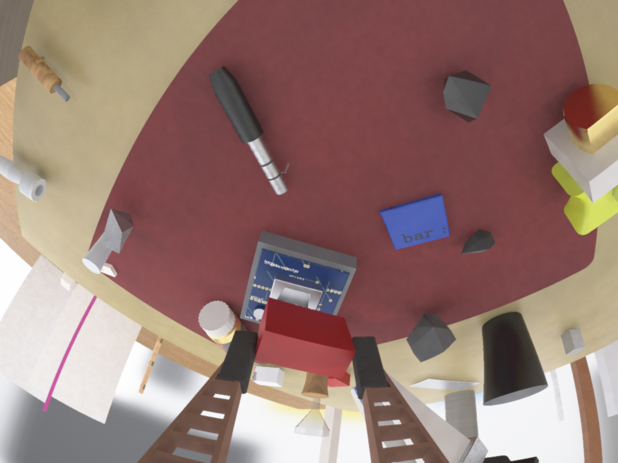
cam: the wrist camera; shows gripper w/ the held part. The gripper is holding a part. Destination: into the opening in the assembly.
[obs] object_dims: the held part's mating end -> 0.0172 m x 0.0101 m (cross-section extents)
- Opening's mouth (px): (294, 299)
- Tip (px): (301, 314)
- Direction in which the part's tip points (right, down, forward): [-0.07, -0.25, 0.97]
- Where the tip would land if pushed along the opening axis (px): (301, 303)
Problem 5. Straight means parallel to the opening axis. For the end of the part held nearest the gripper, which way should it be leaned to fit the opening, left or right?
left
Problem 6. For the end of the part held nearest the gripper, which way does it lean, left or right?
right
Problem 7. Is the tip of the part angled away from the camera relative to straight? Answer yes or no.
yes
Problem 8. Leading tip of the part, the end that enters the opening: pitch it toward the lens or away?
Toward the lens
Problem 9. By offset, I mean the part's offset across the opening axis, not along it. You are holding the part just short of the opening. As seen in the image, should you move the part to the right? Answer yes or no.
No
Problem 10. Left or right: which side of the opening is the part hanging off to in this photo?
right
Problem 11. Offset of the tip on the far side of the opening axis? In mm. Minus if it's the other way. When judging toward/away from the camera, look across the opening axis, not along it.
2.4
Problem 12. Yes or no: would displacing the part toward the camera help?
Yes
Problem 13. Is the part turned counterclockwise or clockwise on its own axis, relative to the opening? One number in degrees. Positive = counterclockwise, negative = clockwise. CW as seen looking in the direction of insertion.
-3.0
